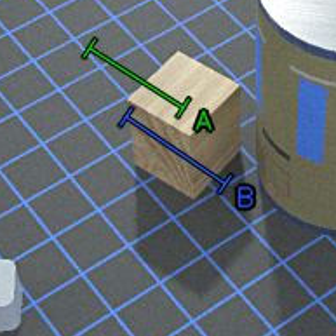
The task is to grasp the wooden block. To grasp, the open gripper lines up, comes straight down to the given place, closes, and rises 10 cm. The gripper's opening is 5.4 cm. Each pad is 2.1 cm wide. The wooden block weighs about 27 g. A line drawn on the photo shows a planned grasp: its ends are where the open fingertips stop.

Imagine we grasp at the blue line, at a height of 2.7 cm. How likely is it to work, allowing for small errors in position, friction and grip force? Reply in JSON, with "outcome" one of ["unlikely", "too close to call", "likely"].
{"outcome": "likely"}
